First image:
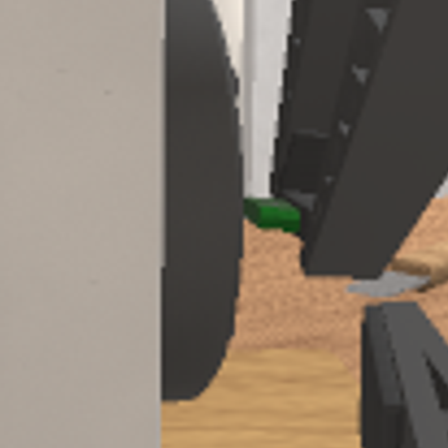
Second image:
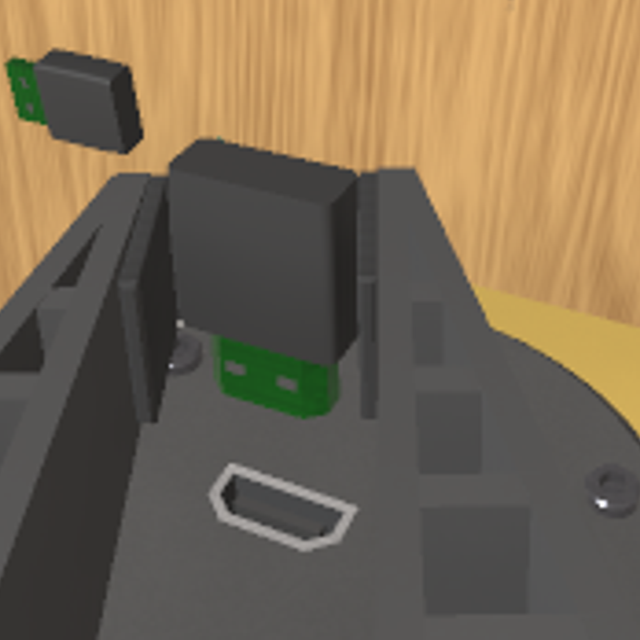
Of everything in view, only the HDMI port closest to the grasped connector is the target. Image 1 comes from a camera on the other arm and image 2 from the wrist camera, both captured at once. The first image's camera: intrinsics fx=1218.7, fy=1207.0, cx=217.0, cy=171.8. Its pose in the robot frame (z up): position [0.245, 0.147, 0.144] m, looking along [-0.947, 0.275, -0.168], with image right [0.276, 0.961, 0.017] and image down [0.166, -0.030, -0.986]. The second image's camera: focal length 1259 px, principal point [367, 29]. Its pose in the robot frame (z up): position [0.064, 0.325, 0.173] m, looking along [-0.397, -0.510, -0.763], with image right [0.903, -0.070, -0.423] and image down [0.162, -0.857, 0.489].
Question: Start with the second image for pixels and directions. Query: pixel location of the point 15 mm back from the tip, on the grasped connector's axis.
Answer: [266, 279]
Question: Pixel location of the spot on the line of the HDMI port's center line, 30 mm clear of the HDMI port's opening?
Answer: [245, 312]
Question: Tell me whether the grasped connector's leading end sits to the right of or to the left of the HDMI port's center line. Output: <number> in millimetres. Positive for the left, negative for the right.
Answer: -1.4
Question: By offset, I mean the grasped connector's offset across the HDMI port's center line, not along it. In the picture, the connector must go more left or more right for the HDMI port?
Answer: More left
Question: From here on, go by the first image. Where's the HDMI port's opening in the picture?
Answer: [175, 203]
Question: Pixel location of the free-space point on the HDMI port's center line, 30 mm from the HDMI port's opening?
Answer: [312, 198]
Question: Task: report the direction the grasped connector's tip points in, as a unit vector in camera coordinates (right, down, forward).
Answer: [-0.95, -0.11, -0.29]
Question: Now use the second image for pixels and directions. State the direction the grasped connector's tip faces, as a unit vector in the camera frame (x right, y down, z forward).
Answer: [0.01, 0.92, 0.40]
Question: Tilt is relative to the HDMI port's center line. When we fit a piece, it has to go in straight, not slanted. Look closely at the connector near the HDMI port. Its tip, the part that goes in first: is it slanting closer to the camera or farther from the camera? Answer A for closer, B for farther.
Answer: A
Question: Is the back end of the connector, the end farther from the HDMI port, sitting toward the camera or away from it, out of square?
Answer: Away from it
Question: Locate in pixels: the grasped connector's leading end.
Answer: [272, 395]
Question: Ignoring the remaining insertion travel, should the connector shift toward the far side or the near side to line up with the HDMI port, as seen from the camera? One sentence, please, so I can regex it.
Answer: It should shift toward the near side.
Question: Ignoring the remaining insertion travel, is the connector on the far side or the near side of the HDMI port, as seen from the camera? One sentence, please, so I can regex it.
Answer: It is on the far side.
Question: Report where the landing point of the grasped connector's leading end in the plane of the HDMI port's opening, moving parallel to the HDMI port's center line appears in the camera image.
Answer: [287, 495]
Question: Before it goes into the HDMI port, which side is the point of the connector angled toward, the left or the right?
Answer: It's angled toward the left.
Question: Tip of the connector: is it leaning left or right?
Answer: Left.
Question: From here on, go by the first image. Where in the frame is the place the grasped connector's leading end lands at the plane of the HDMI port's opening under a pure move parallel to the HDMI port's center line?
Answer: [175, 214]
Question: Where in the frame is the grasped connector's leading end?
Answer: [249, 211]
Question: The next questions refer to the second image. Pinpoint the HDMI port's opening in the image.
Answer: [277, 509]
